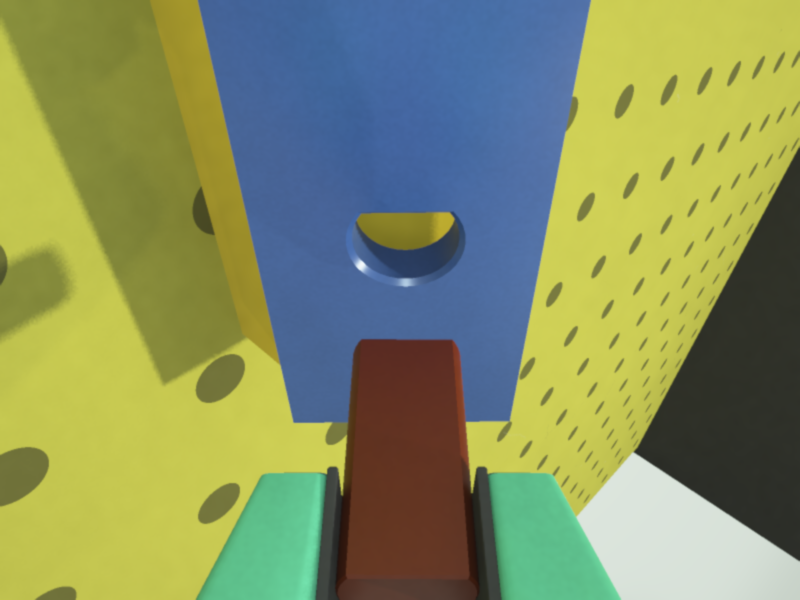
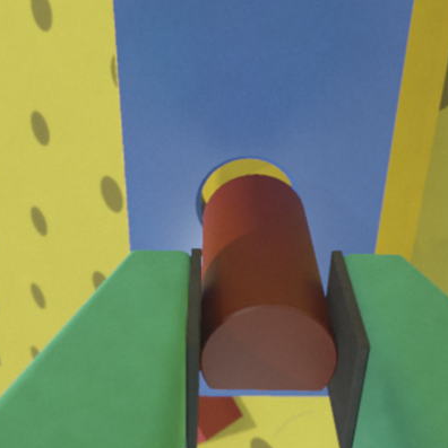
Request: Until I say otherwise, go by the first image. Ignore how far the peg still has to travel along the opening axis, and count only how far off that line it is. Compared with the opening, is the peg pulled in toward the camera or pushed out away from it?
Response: Pushed out
